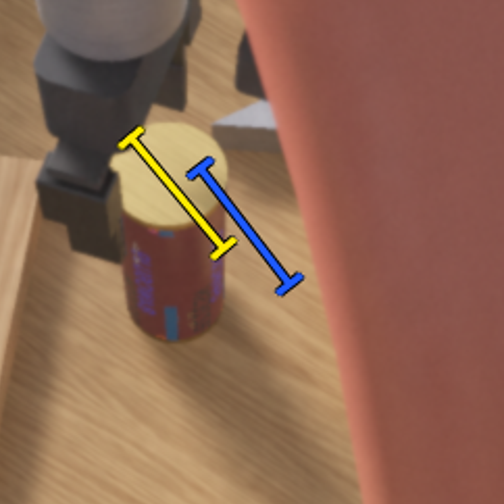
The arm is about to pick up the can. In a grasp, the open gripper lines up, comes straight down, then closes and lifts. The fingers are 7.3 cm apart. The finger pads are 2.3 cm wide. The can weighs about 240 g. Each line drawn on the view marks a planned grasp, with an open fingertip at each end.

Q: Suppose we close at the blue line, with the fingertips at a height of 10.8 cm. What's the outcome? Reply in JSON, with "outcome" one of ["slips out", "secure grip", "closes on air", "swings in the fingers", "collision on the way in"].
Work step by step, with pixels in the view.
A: Open fingertips: (200, 168) and (289, 284)
Way in: a finger hits the can at (204, 132).
Answer: {"outcome": "collision on the way in"}
